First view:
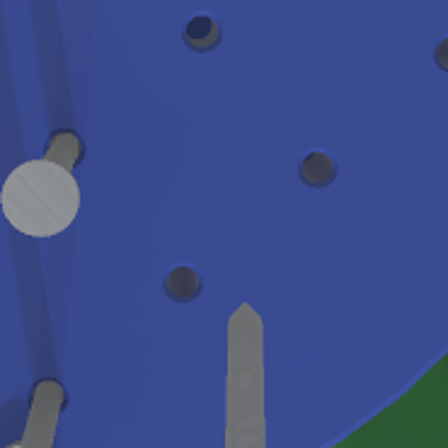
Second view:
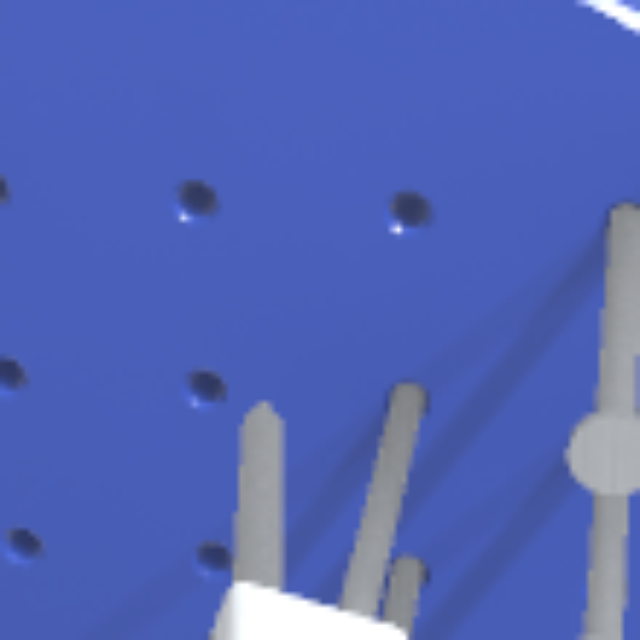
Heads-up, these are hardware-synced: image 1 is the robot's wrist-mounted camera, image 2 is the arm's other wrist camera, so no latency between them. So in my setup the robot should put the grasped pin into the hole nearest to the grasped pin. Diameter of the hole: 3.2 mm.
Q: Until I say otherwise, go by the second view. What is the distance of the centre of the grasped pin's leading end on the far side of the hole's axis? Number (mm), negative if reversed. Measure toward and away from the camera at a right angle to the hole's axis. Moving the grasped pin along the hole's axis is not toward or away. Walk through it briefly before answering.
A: Tip at (263, 403), hole at (408, 213)
Gap along the axis ≈ 32.2 mm
Pushed straight in, it lands at (334, 211)
Its miss has a component of 21.3 px farther from the camera
Scale that way ≈ 10.89 px/mm
Offset = 21.3 / 10.89 = 2.0 mm
Answer: 2.0

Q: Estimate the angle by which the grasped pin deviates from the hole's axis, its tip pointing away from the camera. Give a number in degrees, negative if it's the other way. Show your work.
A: If it were straight, the grasped pin would be seen about 32° from end-on
It's seen about 23° from end-on
Its tail end leans 32 - 23 = 9° closer to the camera, so its tip points farther from the camera
Answer: 9

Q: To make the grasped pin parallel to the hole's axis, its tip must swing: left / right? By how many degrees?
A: 7° right
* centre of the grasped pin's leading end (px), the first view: (245, 304)
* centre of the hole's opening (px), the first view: (182, 282)
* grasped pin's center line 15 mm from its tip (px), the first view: (245, 383)
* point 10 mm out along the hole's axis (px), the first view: (184, 302)
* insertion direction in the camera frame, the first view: [-0.10, -0.14, 0.98]
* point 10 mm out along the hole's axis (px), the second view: (393, 266)
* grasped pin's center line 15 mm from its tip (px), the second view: (260, 498)
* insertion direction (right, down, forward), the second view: [0.12, -0.44, 0.89]
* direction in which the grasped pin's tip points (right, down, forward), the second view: [-0.05, -0.34, 0.94]
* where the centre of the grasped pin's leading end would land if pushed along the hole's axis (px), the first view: (228, 241)

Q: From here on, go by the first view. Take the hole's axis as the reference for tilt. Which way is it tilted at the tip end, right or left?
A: right

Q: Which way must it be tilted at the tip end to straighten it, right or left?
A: left
